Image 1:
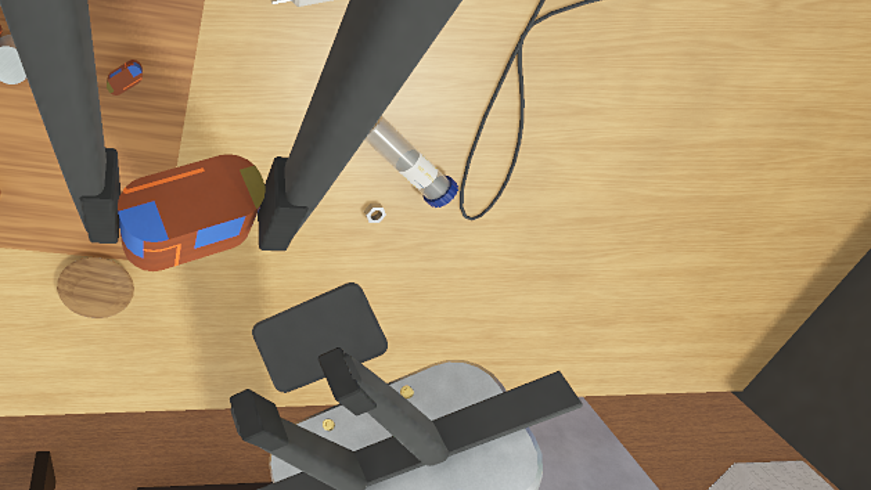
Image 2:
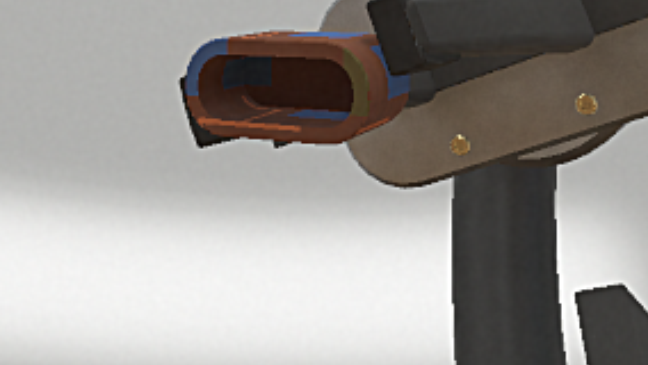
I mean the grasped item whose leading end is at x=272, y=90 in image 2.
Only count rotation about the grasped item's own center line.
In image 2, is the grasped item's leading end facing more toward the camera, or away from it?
toward

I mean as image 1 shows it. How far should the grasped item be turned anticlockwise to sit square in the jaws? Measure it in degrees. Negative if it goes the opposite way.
-21
